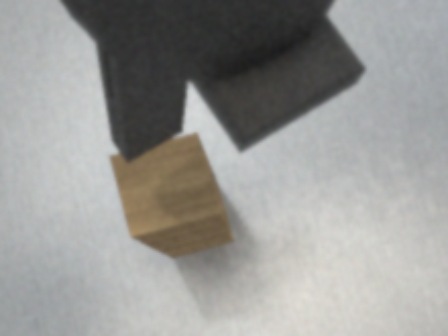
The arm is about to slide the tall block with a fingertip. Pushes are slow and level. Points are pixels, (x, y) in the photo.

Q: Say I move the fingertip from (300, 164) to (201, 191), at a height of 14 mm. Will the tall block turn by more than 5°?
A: Yes
